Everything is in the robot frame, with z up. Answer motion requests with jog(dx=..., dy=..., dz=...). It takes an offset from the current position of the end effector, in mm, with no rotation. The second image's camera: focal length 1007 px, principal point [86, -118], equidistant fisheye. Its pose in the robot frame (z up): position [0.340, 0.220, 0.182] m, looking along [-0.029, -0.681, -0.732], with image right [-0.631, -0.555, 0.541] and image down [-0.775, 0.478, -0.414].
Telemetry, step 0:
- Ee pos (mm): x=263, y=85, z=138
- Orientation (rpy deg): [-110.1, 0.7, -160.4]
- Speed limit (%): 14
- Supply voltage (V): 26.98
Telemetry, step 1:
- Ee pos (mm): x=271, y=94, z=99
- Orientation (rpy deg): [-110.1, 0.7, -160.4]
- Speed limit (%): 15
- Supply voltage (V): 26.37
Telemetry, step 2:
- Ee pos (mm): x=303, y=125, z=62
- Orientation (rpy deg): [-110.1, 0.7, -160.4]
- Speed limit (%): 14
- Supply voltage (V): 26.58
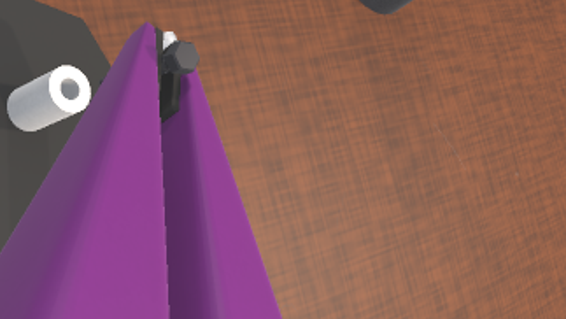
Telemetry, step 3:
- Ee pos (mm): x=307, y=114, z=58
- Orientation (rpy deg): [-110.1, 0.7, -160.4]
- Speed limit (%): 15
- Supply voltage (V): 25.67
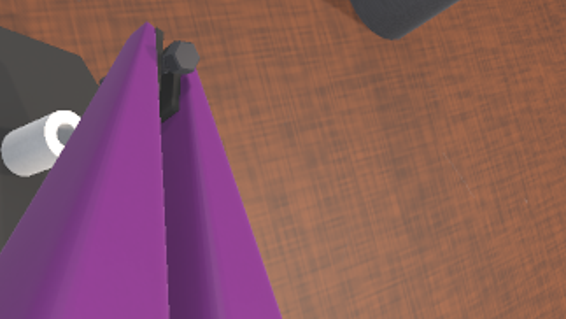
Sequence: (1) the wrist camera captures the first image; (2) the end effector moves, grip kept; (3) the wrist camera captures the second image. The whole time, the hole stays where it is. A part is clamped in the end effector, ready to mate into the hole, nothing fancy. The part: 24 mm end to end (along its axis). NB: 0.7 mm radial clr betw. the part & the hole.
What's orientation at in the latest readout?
[-110.1, 0.7, -160.4]

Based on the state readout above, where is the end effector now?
x=307, y=114, z=58

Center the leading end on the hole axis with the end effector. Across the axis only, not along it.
jog(dx=-4, dy=5, dz=0)

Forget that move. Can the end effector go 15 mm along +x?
jog(dx=15, dy=0, dz=0)
